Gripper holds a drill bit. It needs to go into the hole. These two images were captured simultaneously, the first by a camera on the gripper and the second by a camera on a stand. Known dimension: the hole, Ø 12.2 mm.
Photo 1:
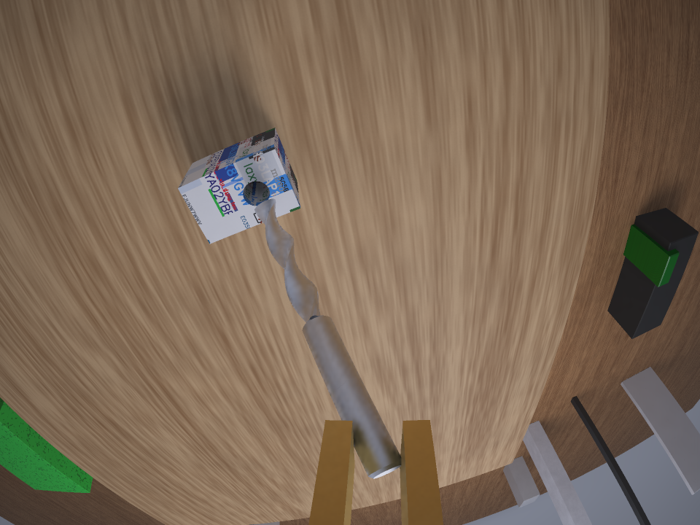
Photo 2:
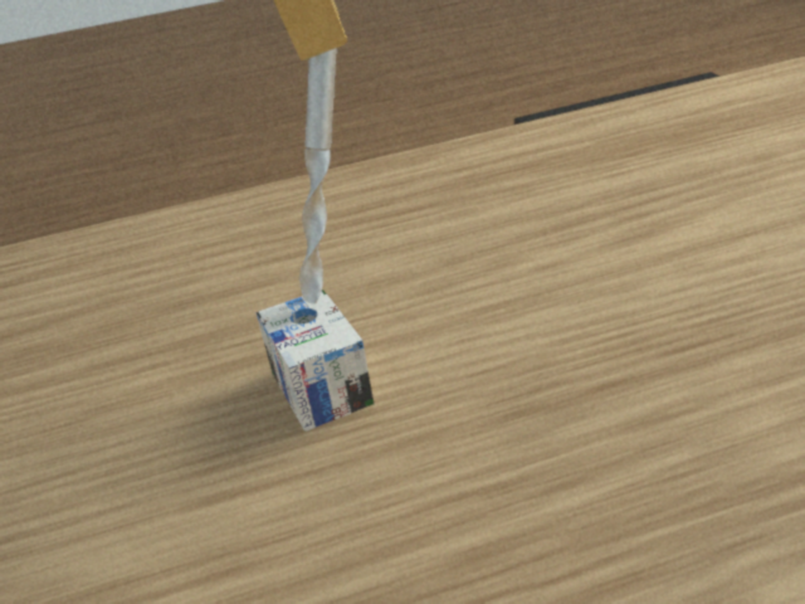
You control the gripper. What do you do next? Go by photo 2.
Tilt the drill bit's back end 15° left and 14° closer to the camera, pivoting on its leading end. Shift the drill bit 4.1 mm left and 3.4 mm closer to the camera. Then guide it straight in.
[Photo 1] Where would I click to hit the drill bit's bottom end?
(265, 205)
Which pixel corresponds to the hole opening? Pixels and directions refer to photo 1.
(256, 193)
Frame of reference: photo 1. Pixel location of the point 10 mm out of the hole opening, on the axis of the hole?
(255, 203)
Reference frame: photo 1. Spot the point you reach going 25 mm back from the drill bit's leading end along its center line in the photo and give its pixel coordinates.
(280, 242)
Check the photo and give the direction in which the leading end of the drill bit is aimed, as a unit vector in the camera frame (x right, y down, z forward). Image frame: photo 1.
[-0.40, -0.69, 0.60]
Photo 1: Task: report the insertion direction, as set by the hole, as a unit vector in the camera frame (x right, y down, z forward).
[-0.17, -0.56, 0.81]
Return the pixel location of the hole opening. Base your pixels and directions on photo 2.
(303, 316)
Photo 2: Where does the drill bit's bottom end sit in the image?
(310, 300)
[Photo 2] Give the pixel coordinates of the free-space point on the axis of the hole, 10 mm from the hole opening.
(299, 296)
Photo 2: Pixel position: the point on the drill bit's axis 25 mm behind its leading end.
(312, 244)
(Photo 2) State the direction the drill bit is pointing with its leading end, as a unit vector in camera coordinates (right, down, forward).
[-0.08, 0.95, 0.29]
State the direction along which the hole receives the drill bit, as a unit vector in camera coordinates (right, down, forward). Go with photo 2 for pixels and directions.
[0.12, 0.83, 0.54]
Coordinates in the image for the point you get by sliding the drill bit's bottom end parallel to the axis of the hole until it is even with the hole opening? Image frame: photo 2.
(312, 310)
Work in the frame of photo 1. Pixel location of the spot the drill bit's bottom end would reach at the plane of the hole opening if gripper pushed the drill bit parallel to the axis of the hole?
(265, 200)
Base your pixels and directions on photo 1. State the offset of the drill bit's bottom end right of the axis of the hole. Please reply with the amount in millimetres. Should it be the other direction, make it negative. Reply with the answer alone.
4.4
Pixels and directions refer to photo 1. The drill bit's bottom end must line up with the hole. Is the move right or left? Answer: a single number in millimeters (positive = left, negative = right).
4.4
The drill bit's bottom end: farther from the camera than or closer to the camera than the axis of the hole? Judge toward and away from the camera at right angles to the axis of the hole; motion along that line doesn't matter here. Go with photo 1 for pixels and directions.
Farther
